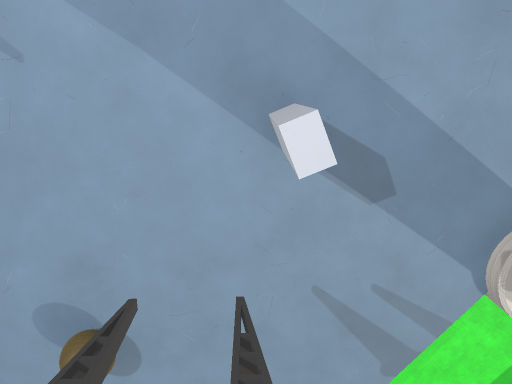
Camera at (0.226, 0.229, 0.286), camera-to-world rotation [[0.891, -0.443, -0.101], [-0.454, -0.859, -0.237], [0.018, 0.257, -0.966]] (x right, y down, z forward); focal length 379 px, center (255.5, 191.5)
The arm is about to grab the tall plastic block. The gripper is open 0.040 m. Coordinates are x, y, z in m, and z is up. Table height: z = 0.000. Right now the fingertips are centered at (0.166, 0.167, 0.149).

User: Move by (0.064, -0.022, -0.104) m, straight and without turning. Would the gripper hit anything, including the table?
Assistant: No

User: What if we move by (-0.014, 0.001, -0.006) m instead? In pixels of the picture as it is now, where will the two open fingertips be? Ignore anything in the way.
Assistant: (111, 309) and (206, 307)

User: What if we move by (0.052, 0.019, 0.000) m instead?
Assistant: (228, 207) and (333, 205)
